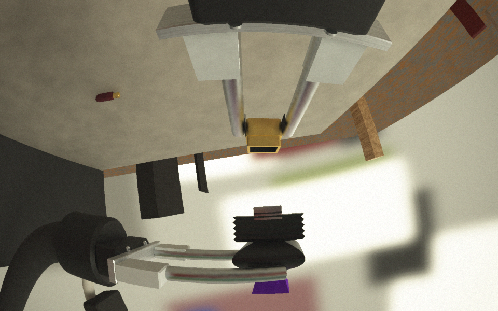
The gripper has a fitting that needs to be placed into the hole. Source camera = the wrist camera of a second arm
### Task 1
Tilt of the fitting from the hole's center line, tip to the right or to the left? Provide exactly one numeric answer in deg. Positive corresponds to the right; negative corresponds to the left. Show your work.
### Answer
Tip at [268, 206]
50 mm back along its center line: [270, 264]
If it were straight, that would be at [267, 264]
The difference has a component of 2.7 px to the right
At about 1.22 px/mm, that's 2.7 / 1.22 = 2.2 mm
Its rear end leans asin(2.2 / 50) = 3° that way, so its tip points to the left
Answer: -3
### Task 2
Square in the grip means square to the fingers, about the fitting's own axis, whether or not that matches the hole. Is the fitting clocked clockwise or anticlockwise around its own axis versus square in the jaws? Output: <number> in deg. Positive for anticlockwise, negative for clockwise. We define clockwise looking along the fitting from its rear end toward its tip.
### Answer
15
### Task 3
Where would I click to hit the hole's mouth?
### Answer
[263, 149]
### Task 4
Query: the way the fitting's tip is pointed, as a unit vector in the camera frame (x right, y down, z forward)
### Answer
[-0.04, -0.96, 0.26]
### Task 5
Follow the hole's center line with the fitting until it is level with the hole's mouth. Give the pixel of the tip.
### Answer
[267, 149]
